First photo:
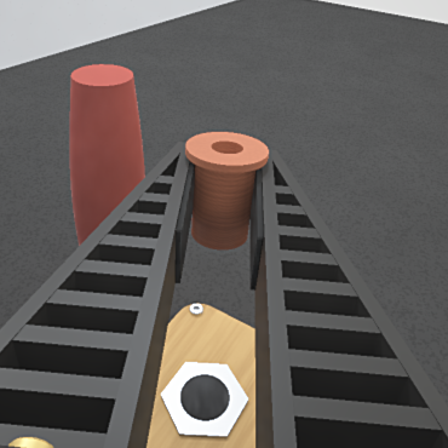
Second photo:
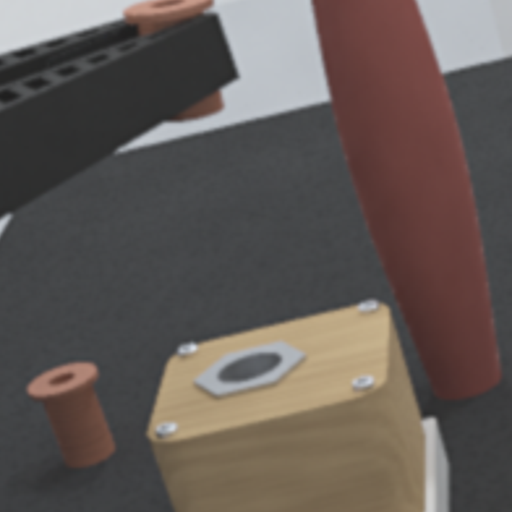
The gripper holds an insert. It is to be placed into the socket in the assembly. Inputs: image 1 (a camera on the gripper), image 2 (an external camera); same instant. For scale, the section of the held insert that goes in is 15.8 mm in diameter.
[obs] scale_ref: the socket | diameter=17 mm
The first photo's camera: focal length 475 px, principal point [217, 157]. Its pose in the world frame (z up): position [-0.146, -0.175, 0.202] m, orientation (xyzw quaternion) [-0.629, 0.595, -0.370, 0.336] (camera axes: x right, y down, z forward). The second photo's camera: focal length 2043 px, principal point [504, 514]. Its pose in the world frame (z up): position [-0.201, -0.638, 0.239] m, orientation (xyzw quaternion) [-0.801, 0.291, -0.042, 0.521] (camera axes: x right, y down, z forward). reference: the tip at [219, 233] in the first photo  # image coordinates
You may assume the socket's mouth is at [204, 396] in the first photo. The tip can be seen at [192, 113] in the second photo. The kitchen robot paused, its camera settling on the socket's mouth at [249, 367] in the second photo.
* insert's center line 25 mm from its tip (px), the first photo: [226, 151]
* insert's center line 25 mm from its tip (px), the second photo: [168, 8]
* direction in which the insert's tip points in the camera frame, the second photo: [0.15, 0.89, 0.42]
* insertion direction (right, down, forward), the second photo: [0.24, 0.86, 0.45]
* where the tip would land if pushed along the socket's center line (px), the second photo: [270, 358]
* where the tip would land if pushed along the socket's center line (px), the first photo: [206, 380]

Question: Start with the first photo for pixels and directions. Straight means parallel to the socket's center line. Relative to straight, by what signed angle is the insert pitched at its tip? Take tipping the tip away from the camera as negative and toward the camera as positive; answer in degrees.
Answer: +6°

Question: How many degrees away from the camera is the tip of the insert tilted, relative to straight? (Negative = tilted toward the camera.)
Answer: -6°

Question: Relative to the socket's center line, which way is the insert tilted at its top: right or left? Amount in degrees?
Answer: 0°

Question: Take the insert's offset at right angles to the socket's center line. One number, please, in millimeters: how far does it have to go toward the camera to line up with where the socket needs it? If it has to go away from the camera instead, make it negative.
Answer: +6 mm

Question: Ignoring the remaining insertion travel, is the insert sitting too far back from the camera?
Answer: Yes.
